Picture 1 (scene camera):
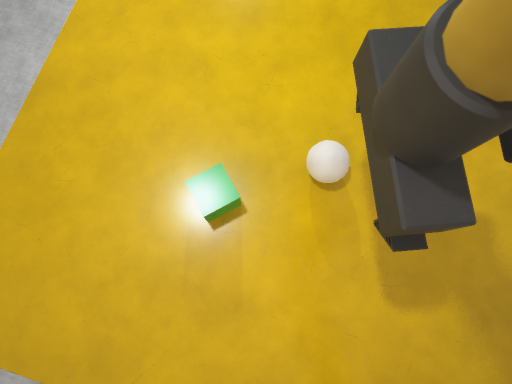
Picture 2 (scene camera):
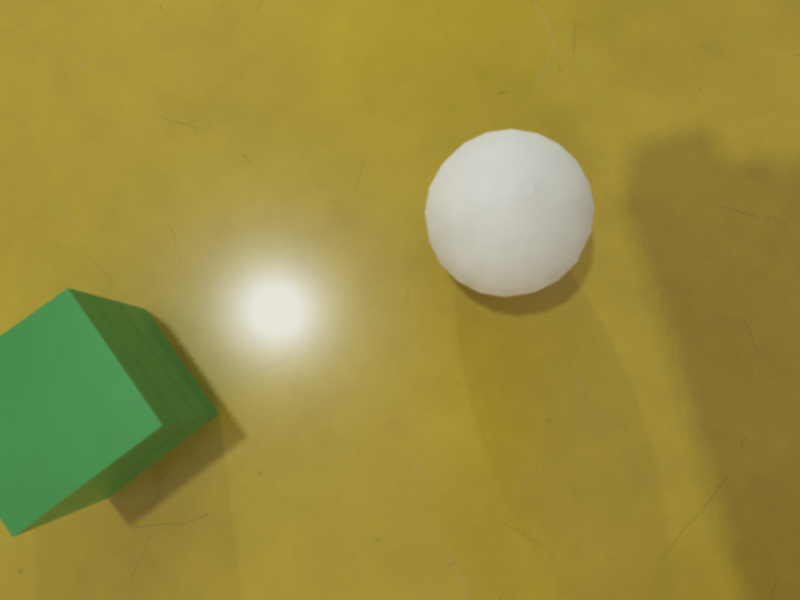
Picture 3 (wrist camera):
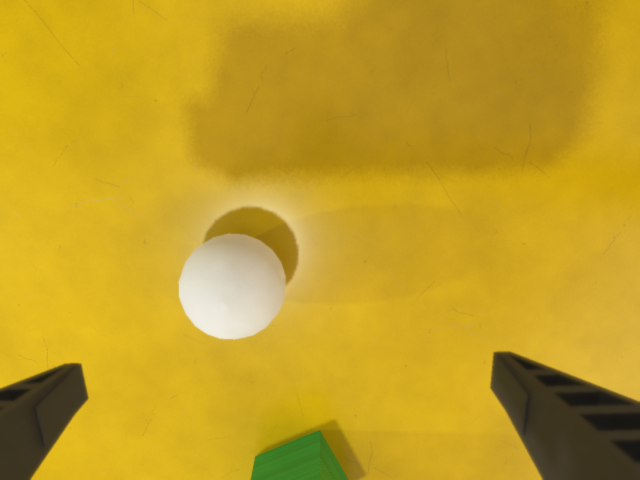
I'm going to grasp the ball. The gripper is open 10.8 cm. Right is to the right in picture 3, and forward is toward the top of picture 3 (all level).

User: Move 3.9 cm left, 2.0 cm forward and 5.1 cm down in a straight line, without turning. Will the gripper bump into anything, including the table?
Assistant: No
